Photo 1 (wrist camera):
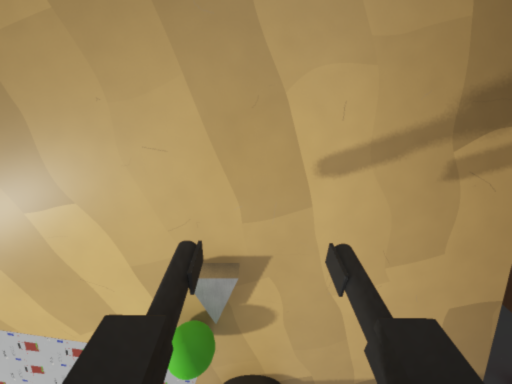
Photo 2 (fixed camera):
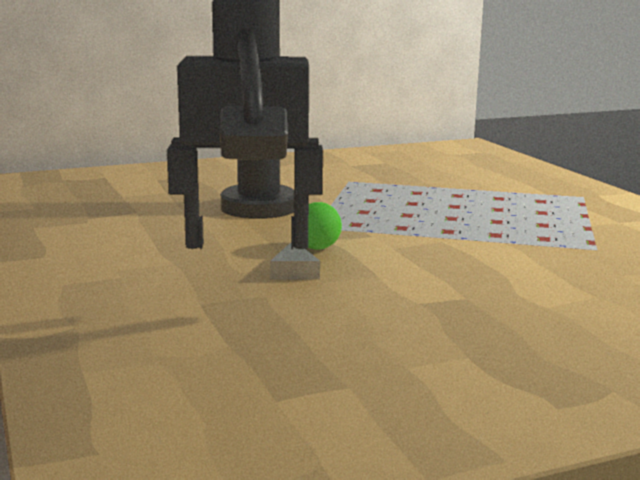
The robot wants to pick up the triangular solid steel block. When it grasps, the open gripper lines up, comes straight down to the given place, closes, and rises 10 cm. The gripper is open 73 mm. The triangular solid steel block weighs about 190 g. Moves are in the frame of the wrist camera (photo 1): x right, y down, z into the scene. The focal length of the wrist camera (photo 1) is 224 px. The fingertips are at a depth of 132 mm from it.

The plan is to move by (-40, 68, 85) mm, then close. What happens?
It's held firmly, and lifts cleanly.

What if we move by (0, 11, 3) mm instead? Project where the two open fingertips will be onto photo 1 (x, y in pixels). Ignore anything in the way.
(204, 266) and (325, 268)

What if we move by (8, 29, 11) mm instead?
(219, 292) and (334, 293)

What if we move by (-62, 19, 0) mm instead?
(96, 283) and (222, 285)

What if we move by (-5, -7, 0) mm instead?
(193, 238) and (317, 241)

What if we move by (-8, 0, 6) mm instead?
(191, 247) and (310, 250)

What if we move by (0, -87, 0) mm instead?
(203, 101) and (326, 105)

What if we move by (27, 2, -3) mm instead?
(249, 254) and (375, 256)
